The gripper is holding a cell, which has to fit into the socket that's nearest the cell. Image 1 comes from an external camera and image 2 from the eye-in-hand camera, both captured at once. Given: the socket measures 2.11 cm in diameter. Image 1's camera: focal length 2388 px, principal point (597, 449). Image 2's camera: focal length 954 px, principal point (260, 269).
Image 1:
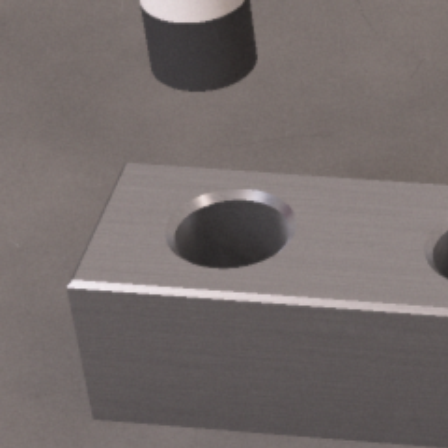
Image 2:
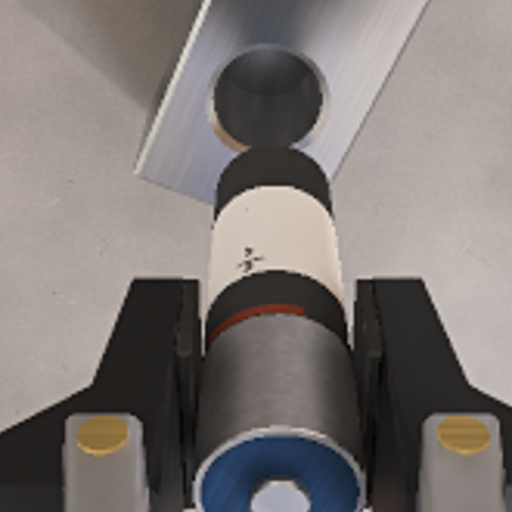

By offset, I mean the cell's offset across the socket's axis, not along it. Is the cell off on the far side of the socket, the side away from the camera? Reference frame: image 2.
Yes
